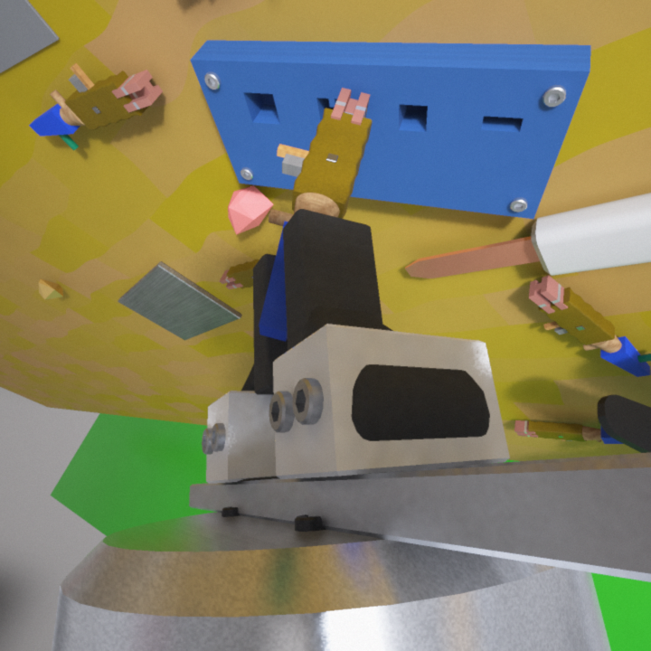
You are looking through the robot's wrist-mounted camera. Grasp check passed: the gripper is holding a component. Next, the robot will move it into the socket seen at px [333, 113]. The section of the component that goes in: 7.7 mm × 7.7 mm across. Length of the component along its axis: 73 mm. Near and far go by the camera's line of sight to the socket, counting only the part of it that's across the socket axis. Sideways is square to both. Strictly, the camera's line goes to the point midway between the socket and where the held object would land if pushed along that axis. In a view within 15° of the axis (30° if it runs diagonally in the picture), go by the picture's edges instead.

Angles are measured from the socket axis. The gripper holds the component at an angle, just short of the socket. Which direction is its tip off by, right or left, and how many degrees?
Left, 4 degrees

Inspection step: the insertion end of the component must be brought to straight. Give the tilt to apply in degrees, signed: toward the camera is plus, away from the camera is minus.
2°

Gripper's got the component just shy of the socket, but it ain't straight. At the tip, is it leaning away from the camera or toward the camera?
Away

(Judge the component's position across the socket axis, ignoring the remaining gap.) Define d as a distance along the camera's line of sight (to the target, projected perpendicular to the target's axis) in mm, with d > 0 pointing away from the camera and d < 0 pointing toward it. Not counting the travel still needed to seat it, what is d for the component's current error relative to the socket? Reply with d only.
-7.0

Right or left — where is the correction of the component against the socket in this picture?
Left

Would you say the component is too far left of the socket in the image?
No

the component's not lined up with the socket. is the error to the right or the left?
to the right

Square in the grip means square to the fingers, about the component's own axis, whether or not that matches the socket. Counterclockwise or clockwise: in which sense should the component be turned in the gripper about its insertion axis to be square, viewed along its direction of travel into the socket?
Clockwise

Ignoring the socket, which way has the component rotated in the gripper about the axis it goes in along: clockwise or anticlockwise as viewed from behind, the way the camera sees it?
anticlockwise

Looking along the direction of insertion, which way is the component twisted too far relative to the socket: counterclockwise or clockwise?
clockwise
